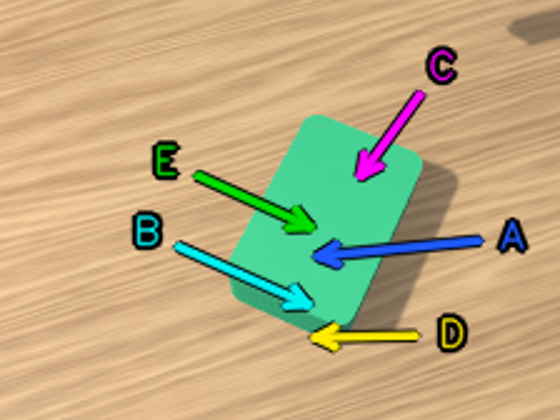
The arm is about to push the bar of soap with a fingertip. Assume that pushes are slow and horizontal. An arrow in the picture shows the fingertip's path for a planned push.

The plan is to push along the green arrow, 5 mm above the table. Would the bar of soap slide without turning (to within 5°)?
Yes.

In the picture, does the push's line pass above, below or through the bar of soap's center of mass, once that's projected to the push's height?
Through it

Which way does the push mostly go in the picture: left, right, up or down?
right

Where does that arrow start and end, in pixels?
From [197, 175] to [310, 227]
